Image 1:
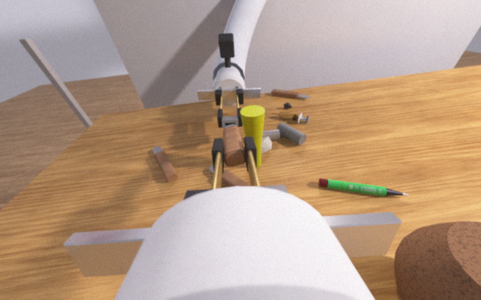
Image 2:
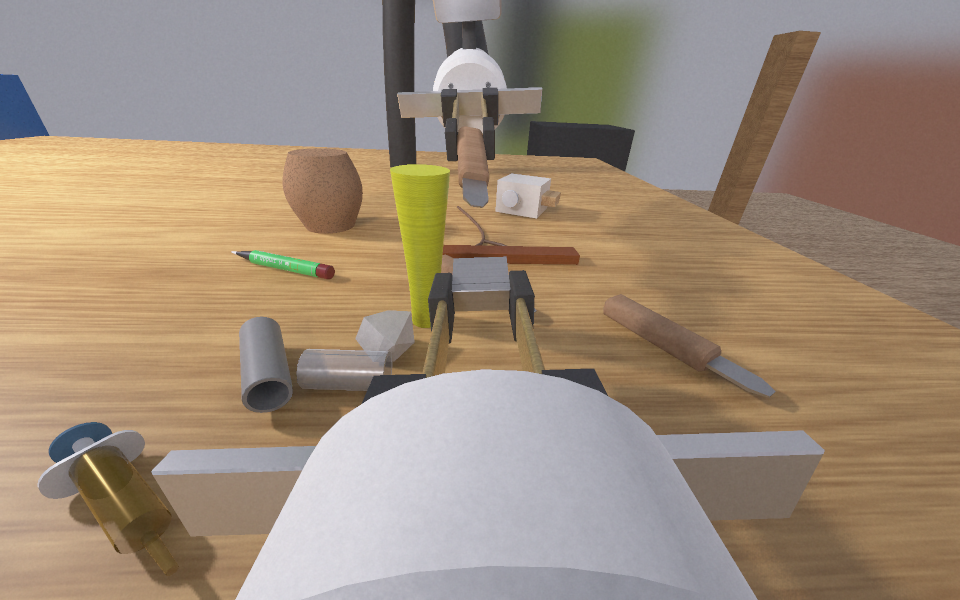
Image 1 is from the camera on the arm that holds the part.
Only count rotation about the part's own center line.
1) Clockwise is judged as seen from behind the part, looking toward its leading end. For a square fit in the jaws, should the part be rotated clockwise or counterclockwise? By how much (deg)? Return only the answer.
clockwise, 13°
